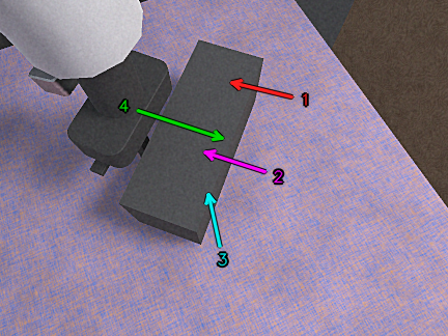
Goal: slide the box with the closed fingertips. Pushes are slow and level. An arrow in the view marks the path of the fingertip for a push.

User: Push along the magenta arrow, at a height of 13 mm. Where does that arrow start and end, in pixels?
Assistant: From (265, 171) to (205, 152)

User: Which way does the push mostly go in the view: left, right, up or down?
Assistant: left

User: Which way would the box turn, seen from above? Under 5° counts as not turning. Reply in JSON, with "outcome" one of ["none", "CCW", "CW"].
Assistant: {"outcome": "none"}
